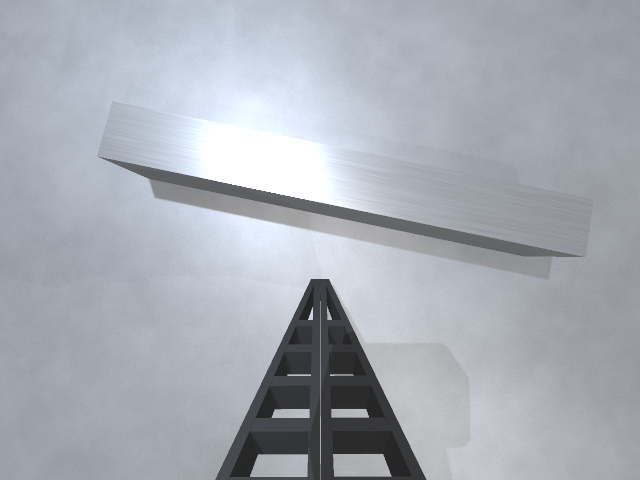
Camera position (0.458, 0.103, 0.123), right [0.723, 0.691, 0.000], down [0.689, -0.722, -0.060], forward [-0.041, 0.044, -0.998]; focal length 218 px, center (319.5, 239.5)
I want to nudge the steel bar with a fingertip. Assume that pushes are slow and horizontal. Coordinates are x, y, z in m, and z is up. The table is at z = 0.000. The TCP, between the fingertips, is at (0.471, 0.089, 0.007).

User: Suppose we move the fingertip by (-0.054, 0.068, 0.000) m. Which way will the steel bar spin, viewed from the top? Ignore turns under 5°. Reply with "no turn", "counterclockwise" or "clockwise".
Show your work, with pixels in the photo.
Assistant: The push goes from (320, 287) to (334, 128).
In the photo, it goes mostly up.
The center of mass is at (340, 187). Projected to the push's height, it's at (339, 191).
The push's line passes left of the center of mass.
Pushing up, left of the center of mass, turns it clockwise.
Answer: clockwise

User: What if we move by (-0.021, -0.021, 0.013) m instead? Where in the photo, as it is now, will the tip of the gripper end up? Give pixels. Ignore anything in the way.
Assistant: (255, 293)
